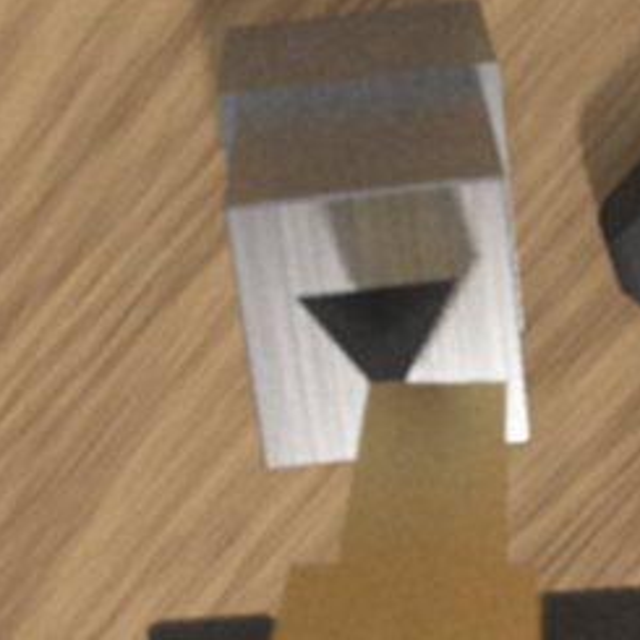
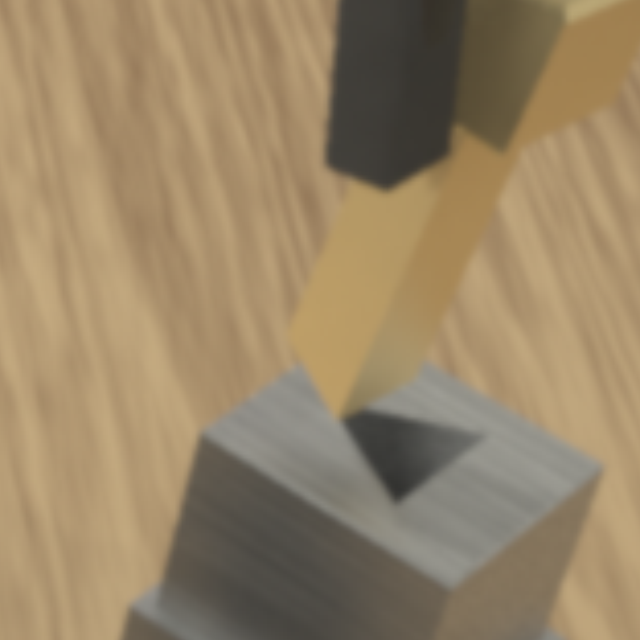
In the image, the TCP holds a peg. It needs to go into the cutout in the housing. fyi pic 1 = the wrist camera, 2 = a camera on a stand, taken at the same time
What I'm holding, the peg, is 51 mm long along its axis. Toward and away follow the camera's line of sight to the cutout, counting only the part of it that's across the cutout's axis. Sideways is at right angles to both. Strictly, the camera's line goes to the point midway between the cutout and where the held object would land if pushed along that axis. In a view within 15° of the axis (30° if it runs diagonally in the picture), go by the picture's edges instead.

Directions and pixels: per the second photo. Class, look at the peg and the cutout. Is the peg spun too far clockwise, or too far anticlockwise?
clockwise
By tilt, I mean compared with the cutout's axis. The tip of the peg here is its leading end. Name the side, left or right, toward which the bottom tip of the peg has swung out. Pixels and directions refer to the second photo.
left
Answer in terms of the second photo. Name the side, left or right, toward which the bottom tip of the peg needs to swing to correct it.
right
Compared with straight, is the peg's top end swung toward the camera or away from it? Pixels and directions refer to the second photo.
The top end is swung away from the camera.
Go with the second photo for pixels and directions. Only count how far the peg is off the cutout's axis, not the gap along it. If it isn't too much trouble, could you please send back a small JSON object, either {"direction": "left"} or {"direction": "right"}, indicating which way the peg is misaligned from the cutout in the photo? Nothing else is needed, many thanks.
{"direction": "left"}
